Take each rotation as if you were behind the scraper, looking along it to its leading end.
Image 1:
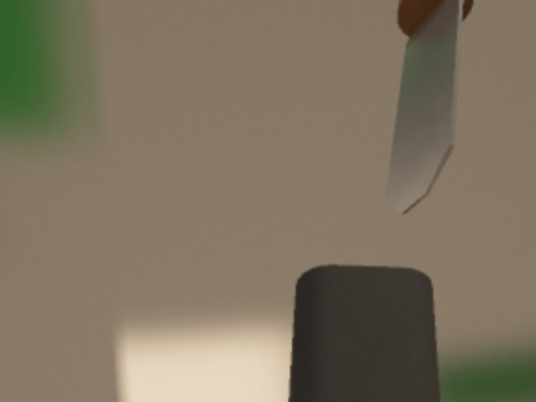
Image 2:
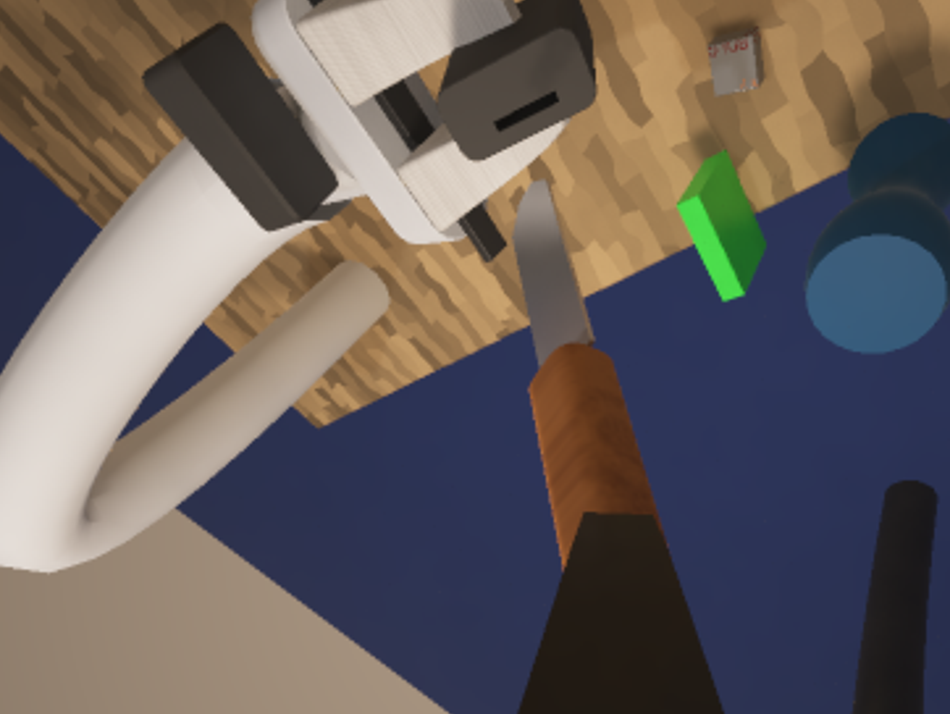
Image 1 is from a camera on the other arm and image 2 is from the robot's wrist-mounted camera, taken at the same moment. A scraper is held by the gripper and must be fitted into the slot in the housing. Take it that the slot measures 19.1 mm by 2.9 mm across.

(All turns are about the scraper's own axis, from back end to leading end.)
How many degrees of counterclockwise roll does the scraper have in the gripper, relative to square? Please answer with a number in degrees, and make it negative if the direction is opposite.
-31
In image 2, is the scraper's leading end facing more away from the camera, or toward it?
Away
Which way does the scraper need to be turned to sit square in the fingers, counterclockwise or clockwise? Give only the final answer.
Counterclockwise
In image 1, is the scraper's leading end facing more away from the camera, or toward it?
Toward
